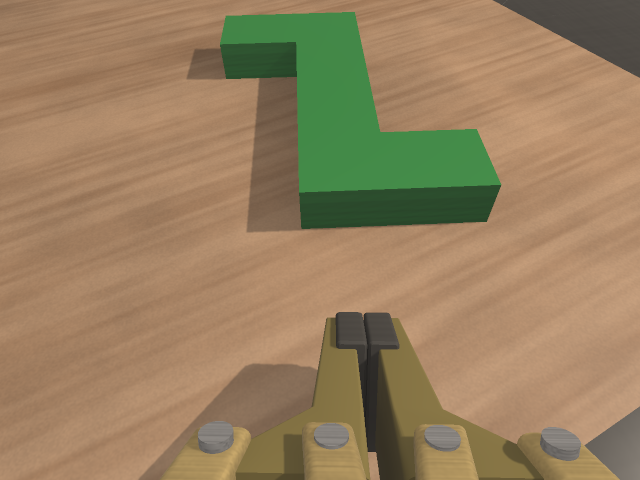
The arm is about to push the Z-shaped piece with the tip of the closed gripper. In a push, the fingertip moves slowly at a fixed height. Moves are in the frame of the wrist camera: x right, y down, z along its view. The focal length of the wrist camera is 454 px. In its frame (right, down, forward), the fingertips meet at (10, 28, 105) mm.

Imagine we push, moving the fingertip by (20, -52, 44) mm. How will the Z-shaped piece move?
It slides, and turns counterclockwise by about 5° (seen from above).

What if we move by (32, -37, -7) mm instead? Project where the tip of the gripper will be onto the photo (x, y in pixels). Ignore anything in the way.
(511, 198)

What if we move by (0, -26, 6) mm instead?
(359, 247)
